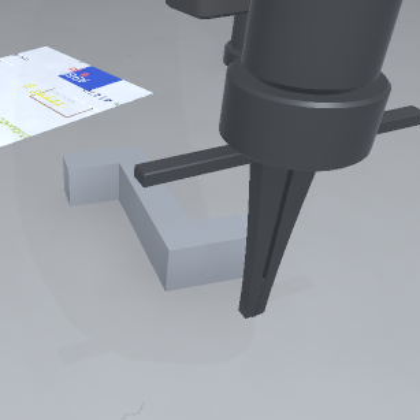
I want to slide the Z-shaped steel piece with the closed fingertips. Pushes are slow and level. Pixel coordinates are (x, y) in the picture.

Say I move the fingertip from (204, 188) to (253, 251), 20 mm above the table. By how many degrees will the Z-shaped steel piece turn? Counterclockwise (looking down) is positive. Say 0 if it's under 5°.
-10
